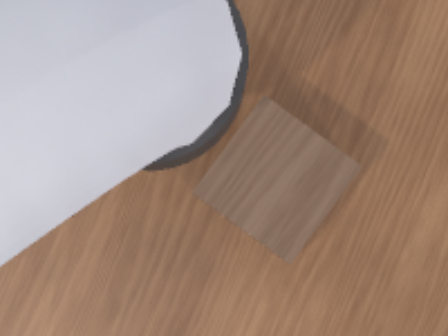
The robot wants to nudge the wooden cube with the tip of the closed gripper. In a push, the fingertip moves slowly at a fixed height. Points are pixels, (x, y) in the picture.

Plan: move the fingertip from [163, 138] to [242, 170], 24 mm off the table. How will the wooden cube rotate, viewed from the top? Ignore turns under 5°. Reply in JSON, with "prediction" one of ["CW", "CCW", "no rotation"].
{"prediction": "no rotation"}

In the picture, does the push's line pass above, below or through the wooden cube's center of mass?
Through it

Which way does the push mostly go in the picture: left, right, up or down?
right
